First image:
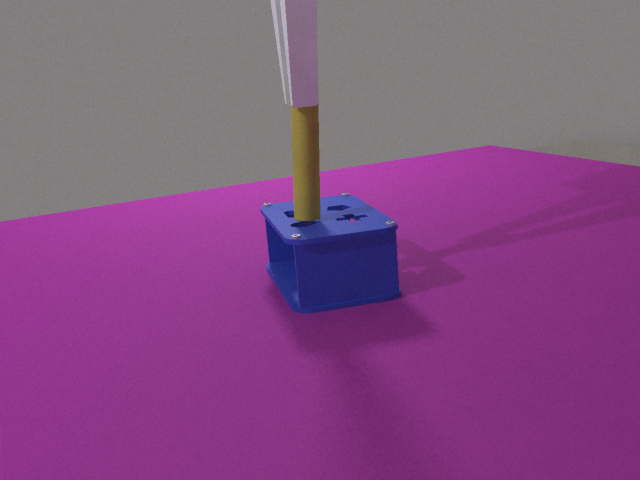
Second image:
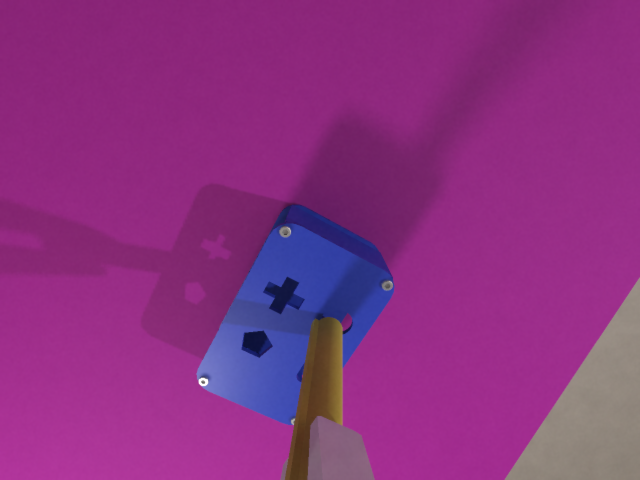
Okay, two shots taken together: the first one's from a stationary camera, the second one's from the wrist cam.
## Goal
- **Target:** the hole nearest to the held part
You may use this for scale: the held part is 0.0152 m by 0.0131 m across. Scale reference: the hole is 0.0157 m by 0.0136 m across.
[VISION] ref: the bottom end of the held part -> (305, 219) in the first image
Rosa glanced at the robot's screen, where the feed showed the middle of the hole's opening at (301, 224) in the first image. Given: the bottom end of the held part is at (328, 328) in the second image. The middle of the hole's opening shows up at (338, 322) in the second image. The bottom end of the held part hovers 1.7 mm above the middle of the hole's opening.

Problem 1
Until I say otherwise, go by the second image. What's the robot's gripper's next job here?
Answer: Tilt the held part's tail end 4° right, pivoting on its tip. Move the held part 5.0 mm right and 1.8 mm closer to the camera. Then slide it straight in.
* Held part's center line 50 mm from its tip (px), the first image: (303, 132)
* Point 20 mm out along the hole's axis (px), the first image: (298, 190)
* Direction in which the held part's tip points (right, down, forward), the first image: [0.02, 0.97, 0.23]
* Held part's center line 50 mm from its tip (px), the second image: (323, 406)
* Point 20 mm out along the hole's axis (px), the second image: (341, 347)
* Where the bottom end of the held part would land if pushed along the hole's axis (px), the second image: (328, 326)
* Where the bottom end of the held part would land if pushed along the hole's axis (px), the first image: (305, 222)
